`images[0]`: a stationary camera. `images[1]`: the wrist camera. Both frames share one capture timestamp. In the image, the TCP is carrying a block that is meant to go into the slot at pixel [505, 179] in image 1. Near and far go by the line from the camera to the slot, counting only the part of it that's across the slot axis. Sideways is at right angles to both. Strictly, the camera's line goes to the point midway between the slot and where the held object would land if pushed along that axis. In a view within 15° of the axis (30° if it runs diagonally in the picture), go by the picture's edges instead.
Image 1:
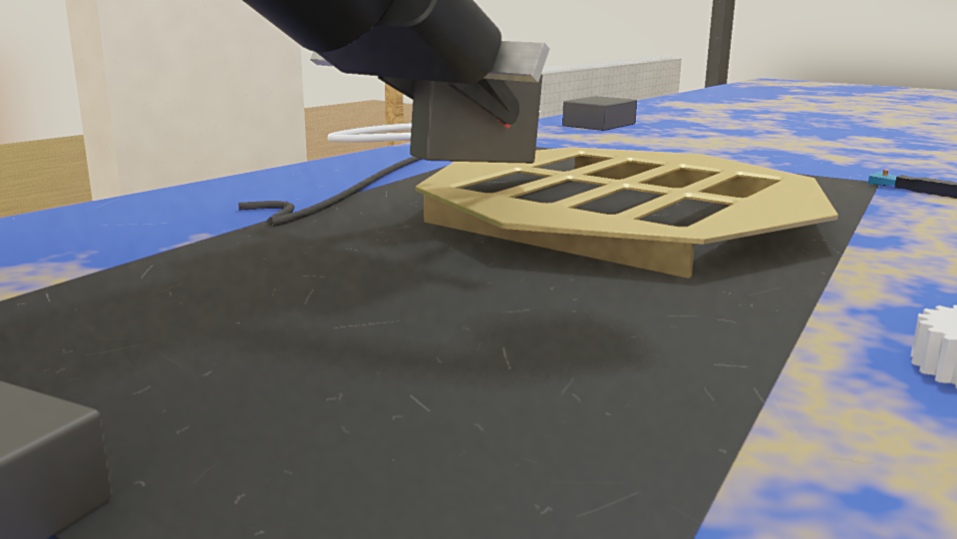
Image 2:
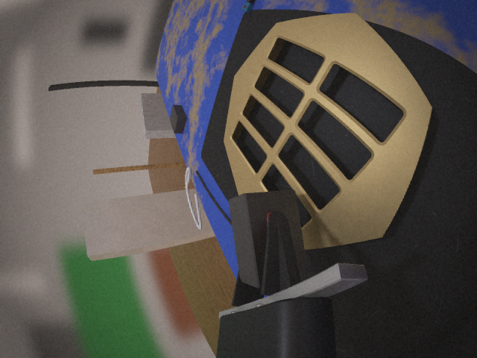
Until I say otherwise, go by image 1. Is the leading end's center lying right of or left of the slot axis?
left
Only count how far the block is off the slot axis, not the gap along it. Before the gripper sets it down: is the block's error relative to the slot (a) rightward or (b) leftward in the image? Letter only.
b
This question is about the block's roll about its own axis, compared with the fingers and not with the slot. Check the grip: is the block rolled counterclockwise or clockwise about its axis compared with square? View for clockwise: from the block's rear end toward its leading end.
clockwise
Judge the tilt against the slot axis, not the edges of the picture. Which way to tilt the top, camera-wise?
Toward the camera.
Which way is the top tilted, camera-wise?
Away from the camera.
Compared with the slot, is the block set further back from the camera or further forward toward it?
Further forward
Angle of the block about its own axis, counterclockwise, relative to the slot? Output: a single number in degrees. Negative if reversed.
-27
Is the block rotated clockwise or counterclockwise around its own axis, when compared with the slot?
clockwise
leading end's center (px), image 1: (472, 159)
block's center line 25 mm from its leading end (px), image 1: (476, 107)
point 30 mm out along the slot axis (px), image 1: (506, 121)
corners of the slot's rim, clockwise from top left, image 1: (450, 185), (518, 168), (555, 173), (489, 192)
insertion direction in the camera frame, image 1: [-0.01, 0.95, 0.31]
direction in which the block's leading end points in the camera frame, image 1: [-0.08, 0.97, 0.23]
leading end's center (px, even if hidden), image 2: (291, 230)
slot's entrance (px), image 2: (283, 197)
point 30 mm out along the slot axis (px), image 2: (256, 203)
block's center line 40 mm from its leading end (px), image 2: (247, 241)
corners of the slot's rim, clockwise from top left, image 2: (271, 163), (311, 218), (294, 233), (260, 181)
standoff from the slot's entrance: 14.9 mm
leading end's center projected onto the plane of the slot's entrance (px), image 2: (303, 225)
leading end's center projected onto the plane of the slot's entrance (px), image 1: (472, 189)
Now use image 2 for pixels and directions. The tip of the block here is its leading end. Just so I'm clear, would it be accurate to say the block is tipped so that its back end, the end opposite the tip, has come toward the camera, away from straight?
No
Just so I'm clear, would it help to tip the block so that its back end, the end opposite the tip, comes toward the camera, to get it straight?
Yes
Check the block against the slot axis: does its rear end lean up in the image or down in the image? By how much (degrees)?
up, 6°
